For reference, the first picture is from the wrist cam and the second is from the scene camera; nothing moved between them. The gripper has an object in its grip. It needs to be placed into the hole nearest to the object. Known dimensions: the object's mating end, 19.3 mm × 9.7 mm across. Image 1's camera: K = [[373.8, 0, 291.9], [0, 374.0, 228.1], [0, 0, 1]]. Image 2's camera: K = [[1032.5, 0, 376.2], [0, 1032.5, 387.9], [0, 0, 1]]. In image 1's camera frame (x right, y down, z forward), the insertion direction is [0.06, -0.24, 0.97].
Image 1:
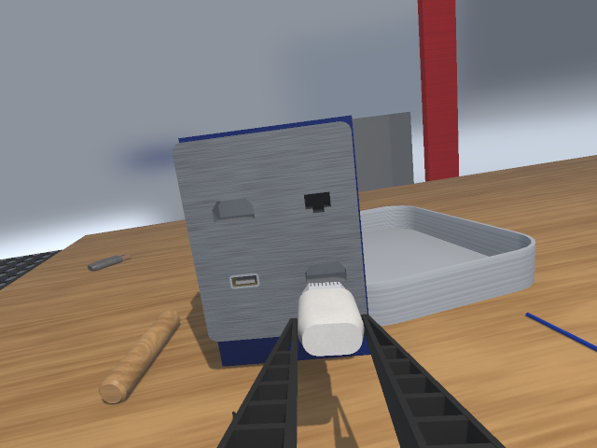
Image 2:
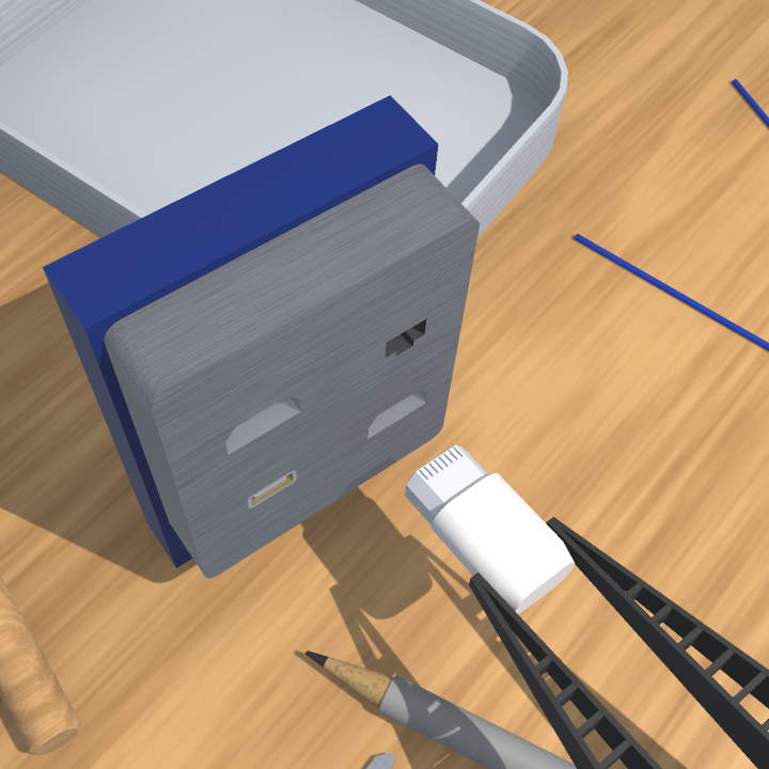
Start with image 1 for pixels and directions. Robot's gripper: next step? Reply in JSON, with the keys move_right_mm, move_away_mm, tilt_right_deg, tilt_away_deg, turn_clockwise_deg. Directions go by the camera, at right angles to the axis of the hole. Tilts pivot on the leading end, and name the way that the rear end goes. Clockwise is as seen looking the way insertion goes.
{"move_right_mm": 1.2, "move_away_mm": -2.4, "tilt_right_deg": -2, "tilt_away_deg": 3, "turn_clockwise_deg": -3}
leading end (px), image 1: [324, 292]
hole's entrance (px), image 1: [325, 273]
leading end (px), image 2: [433, 466]
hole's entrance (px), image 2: [398, 411]
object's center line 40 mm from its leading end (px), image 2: [536, 579]
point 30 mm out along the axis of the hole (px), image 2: [467, 495]
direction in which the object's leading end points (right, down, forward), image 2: [-0.61, -0.66, 0.43]
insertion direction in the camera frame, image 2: [-0.58, -0.71, 0.40]
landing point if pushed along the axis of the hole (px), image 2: [394, 418]
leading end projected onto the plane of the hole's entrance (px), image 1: [323, 277]

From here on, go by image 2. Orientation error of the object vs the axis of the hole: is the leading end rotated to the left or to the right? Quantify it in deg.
left, 3°
